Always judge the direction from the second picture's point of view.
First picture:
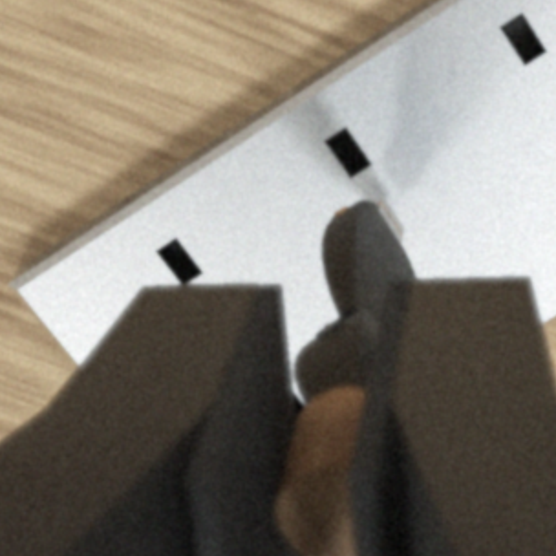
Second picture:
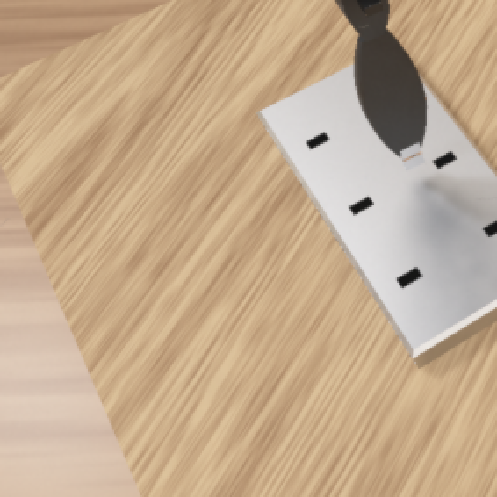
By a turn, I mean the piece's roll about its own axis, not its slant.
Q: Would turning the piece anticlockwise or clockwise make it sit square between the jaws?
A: clockwise
